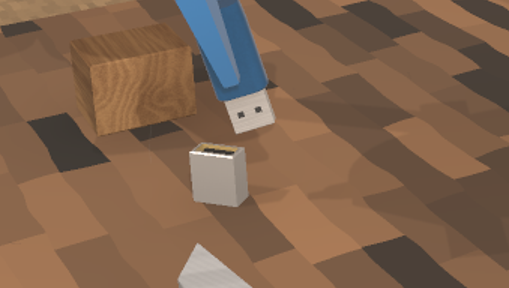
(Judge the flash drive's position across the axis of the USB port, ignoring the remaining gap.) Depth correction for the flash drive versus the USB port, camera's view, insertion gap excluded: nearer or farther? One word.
farther
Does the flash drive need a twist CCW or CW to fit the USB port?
It needs a 25° twist CW.
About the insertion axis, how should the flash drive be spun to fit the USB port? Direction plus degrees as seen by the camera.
CW 25°
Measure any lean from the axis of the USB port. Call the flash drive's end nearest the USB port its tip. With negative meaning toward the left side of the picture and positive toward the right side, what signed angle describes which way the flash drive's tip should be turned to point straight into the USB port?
-14°
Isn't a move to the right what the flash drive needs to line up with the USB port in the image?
No
